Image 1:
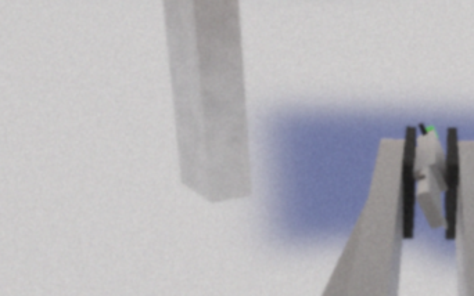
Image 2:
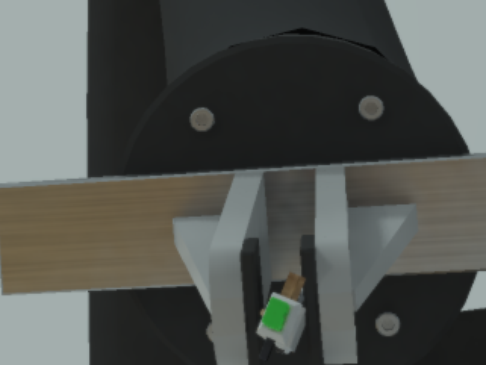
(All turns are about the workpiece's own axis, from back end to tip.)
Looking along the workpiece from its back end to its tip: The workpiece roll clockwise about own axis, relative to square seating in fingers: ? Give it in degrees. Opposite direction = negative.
-26

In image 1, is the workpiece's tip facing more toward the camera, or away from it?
Away

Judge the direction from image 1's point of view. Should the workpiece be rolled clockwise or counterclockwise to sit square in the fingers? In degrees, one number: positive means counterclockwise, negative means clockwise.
-26

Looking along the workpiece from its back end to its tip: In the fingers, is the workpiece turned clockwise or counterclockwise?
Counterclockwise

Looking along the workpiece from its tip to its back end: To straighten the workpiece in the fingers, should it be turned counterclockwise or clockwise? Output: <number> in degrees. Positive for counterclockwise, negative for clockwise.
+26

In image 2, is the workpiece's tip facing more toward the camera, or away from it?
Toward
